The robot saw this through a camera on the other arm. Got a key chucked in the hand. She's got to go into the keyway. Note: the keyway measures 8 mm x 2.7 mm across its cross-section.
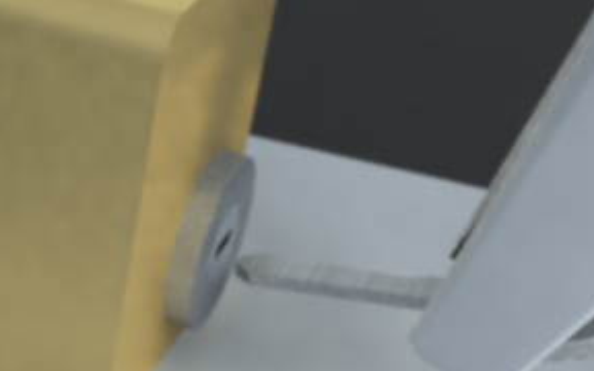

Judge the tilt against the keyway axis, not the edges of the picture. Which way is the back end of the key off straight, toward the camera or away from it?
Toward the camera, by 5°.

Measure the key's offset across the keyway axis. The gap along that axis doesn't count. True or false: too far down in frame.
True

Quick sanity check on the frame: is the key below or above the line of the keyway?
Below
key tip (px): (237,265)
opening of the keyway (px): (223,243)
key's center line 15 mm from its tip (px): (331,279)
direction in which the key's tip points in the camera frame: [-0.88, -0.14, 0.44]
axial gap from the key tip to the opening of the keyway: 3.7 mm
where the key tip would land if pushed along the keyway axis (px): (215,258)
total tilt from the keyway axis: 11 degrees
